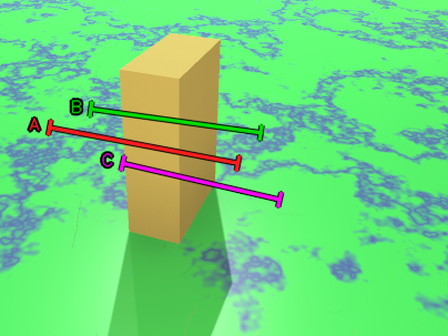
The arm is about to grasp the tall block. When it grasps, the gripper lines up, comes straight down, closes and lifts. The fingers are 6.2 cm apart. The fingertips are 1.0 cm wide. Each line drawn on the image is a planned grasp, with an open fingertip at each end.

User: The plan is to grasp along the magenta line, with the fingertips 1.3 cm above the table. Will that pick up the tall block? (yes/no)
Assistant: yes
